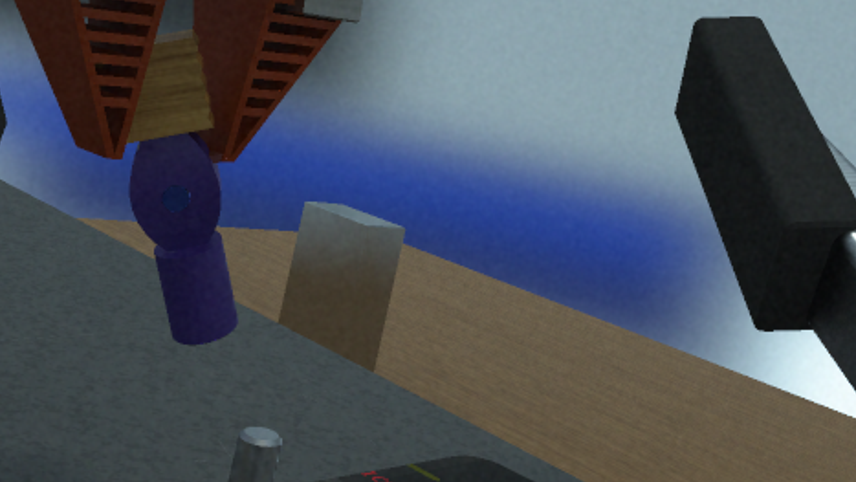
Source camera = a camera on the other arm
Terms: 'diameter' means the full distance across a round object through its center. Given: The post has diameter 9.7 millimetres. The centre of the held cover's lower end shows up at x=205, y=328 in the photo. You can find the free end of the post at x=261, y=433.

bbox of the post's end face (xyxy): [244, 426, 278, 440]
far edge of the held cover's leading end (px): x=207, y=313
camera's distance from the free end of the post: 26.1 cm
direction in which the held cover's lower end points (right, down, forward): [0.13, 0.95, 0.27]
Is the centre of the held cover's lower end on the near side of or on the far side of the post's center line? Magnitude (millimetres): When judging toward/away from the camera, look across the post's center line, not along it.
23 mm to the far side
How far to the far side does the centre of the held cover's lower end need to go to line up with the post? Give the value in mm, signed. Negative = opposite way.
-23
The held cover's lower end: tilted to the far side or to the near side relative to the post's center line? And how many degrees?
14 degrees to the far side
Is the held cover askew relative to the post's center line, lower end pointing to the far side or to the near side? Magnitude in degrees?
14 degrees to the far side
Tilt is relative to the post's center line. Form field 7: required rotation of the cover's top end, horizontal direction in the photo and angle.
Right, 21°
